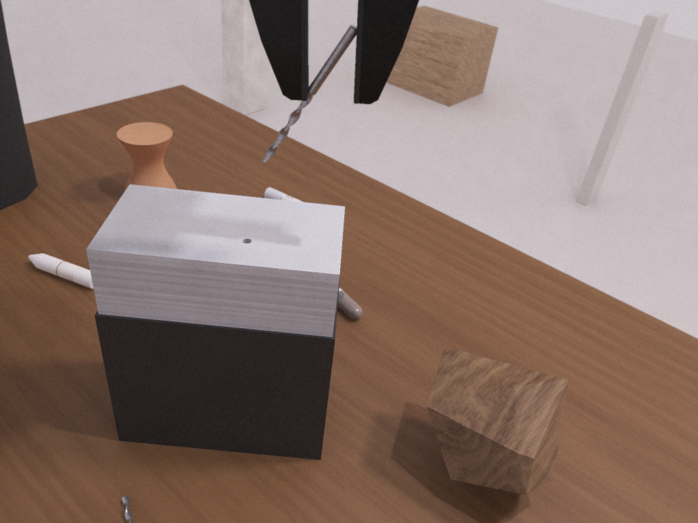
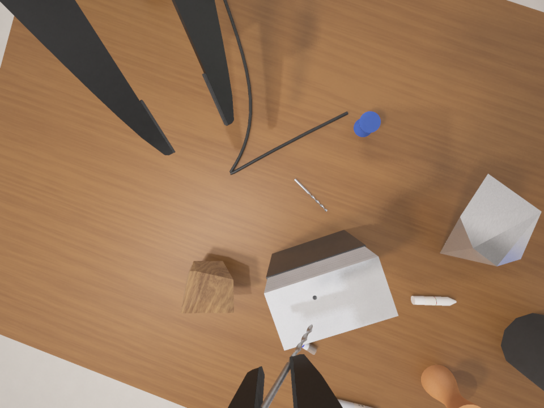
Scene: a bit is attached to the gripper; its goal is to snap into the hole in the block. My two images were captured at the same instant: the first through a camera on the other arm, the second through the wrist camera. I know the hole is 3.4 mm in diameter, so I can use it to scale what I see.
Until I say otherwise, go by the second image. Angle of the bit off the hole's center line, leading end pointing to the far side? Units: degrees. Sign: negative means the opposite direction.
-3

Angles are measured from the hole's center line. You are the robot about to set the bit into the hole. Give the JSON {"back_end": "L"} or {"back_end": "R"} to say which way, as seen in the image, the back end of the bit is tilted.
{"back_end": "L"}

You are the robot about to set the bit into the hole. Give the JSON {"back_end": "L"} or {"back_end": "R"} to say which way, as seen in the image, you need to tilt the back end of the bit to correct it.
{"back_end": "R"}

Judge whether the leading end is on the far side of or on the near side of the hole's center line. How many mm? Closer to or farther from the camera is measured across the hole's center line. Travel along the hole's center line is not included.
Far side, 0.2 mm

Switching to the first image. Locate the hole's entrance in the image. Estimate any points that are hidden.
(247, 240)

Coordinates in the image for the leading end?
(264, 160)

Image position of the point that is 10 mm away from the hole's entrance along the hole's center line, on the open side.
(247, 218)

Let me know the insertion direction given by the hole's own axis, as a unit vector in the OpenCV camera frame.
[-0.09, 0.80, 0.59]

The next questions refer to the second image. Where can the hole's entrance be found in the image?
(314, 297)

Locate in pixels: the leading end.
(311, 326)

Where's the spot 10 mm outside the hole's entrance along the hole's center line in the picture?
(316, 304)

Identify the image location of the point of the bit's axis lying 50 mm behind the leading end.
(266, 402)

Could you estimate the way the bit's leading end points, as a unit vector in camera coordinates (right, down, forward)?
[0.50, -0.18, 0.84]

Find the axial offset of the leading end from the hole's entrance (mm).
34.1 mm

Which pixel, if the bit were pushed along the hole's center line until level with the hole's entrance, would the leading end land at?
(307, 299)

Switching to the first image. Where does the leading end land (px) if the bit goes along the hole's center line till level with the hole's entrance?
(262, 243)

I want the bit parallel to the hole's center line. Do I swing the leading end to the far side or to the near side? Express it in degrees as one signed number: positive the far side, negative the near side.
-6

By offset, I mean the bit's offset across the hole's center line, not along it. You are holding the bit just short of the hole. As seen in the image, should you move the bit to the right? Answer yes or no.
No
